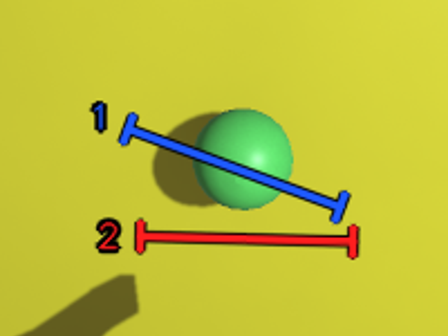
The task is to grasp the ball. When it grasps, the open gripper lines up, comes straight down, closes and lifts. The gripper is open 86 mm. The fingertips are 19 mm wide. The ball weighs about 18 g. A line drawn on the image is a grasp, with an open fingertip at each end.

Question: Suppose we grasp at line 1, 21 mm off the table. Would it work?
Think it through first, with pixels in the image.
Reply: Open fingertips: (128, 129) and (340, 207)
Way in: clear.
The fingers overlap it by 18 mm from their tips.
Width at the pads: 37 mm
Once gripped, the pads press on it about 10° from head-on.
Weight: about 18 g
Center of mass: (243, 160), 3 mm horizontally from the middle of where it's gripped
The pads can hold that.
Answer: Yes
